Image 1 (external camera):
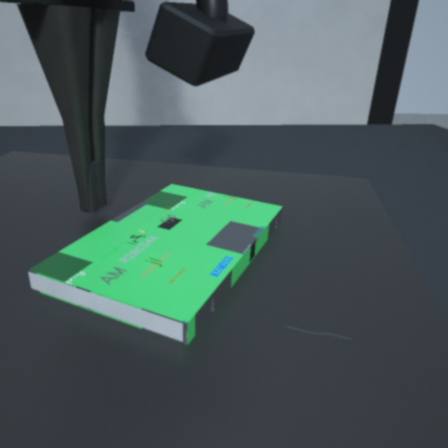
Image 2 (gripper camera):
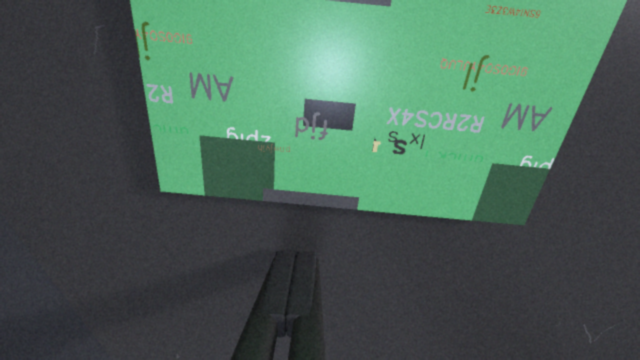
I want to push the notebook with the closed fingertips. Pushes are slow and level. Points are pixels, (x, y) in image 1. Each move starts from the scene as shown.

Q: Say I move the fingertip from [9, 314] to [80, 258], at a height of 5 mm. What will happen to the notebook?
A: It slides, and turns clockwise by about 15° (seen from above).

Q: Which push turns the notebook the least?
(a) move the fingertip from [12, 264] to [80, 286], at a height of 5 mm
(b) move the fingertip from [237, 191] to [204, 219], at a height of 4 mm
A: (b)

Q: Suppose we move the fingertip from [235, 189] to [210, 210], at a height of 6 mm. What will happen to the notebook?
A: It slides along with almost no turn.

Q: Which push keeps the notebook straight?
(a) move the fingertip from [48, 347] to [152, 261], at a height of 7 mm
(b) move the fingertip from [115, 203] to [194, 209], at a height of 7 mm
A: (a)
